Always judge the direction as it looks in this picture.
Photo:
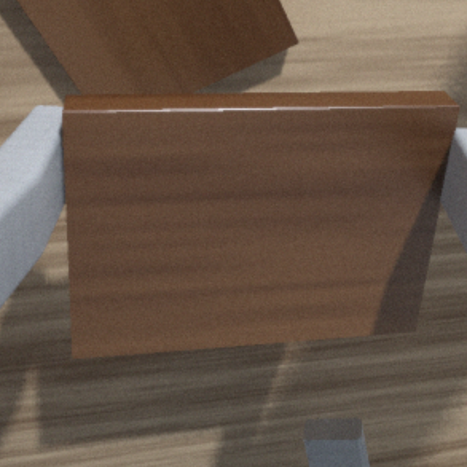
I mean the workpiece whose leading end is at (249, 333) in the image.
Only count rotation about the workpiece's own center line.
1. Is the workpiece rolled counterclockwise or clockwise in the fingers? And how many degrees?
9° counterclockwise
